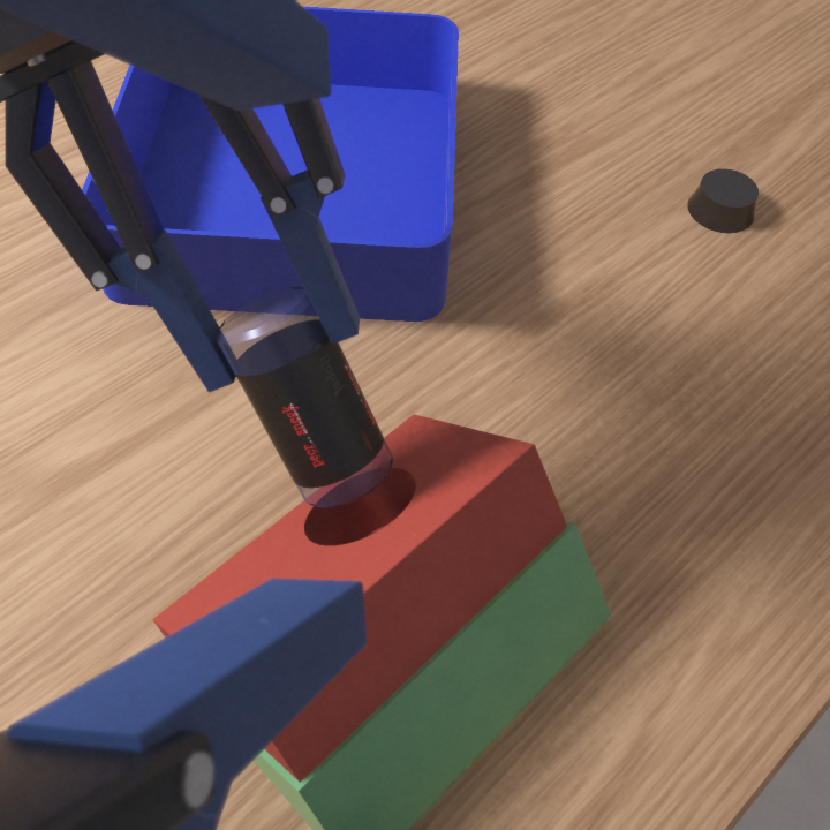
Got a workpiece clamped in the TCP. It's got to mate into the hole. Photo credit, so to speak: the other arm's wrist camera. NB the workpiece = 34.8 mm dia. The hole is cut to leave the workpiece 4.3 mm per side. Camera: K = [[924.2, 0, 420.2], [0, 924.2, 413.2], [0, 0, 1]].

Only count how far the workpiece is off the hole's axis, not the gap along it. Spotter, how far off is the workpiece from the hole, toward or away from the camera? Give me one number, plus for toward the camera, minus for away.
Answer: -1.4 mm
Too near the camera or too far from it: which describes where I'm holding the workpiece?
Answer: Too far from it.
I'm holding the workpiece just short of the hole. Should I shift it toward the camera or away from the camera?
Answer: I should shift it toward the camera.
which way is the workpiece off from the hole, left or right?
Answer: right
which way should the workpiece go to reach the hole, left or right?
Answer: left
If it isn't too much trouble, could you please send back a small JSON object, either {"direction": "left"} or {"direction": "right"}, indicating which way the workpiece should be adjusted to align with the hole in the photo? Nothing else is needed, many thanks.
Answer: {"direction": "left"}
